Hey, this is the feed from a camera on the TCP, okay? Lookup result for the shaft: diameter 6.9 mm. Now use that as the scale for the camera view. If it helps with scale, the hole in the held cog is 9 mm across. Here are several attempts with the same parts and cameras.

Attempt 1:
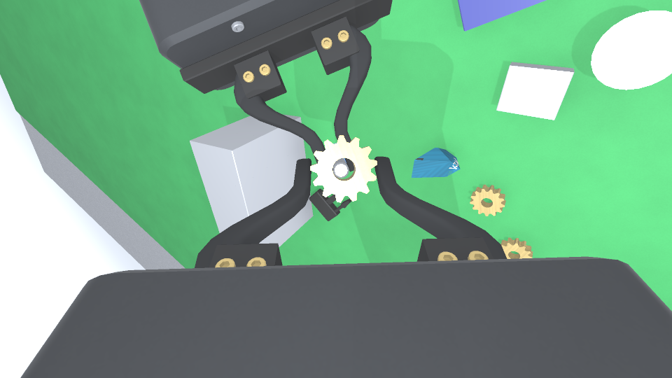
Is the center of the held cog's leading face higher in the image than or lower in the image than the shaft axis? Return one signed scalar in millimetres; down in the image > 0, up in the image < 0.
-1.4

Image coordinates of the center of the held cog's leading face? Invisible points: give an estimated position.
(343, 168)

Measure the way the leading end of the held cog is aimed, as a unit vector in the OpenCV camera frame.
[-0.01, -0.13, 0.99]

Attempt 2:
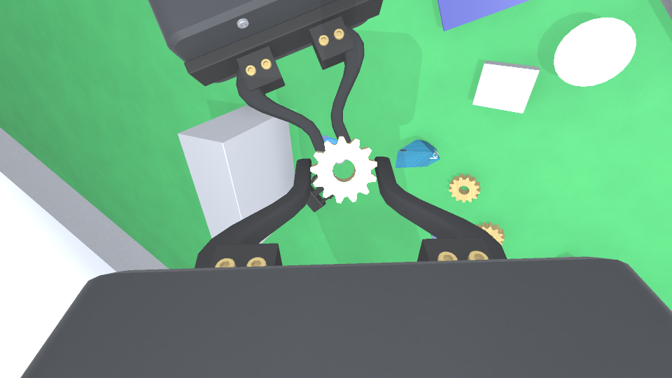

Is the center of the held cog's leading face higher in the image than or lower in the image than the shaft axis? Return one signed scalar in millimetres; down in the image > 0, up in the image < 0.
3.0

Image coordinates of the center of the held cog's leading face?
(343, 168)

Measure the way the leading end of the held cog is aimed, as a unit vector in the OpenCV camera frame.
[-0.02, -0.20, 0.98]

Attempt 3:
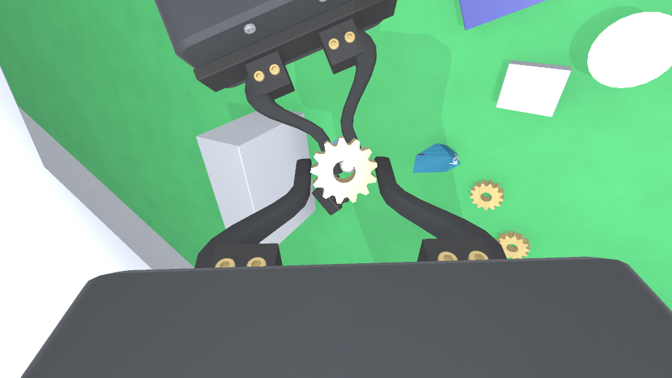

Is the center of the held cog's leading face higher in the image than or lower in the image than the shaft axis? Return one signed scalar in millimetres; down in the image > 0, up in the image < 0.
-0.3

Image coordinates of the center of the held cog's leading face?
(343, 168)

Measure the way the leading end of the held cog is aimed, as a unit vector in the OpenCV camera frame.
[-0.03, -0.25, 0.97]

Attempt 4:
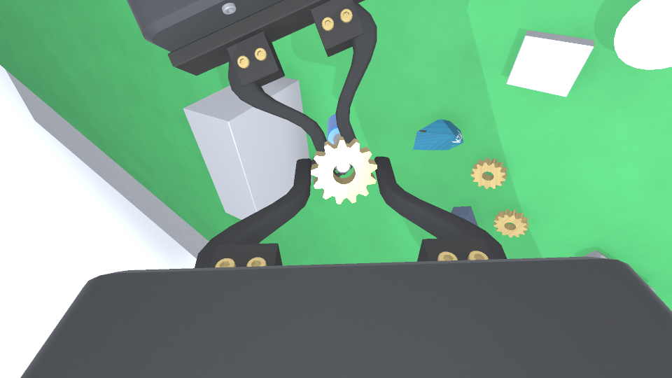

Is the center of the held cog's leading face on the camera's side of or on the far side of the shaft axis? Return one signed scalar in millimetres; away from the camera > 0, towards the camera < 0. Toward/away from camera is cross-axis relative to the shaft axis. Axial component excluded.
0.8

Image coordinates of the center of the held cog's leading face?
(343, 167)

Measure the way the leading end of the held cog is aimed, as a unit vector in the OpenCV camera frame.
[-0.02, -0.34, 0.94]

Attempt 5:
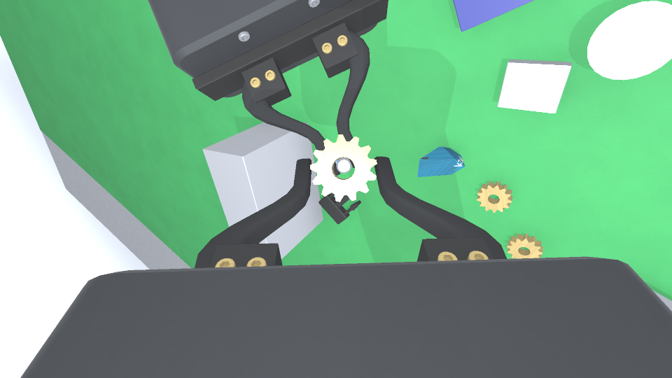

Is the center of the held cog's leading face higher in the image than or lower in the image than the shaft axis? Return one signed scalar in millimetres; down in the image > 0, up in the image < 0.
0.0

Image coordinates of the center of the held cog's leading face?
(344, 168)

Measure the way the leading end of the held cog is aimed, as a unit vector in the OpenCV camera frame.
[0.07, -0.09, 0.99]

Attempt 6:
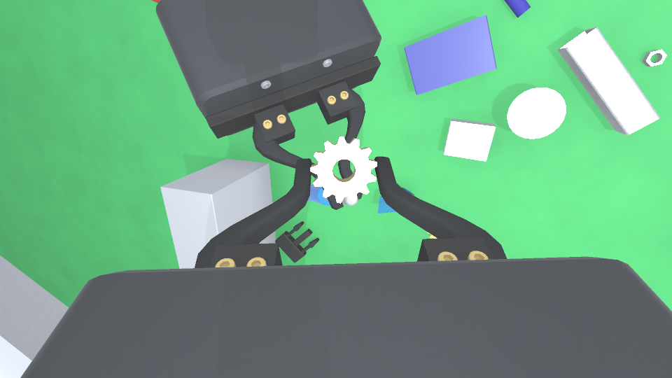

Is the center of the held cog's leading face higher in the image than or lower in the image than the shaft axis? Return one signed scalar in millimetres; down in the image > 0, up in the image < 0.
-14.6

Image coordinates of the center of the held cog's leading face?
(343, 168)

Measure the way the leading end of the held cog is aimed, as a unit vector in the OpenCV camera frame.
[-0.02, -0.20, 0.98]

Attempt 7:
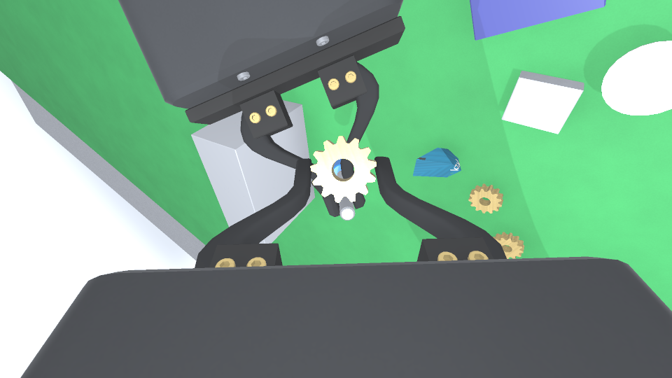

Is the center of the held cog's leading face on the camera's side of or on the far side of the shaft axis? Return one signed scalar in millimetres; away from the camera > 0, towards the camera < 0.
-22.3

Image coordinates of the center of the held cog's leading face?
(344, 168)

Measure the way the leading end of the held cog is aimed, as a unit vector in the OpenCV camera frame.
[0.09, -0.17, 0.98]

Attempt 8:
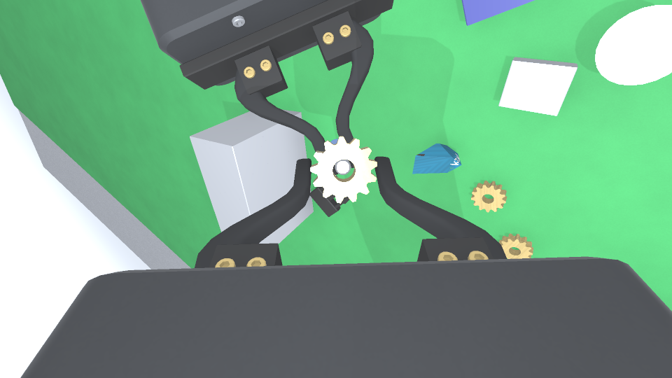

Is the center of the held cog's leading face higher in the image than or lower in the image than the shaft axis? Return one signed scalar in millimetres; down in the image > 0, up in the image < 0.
0.0

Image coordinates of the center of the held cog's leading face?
(343, 168)

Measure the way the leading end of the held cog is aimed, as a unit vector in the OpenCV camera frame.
[-0.02, -0.20, 0.98]
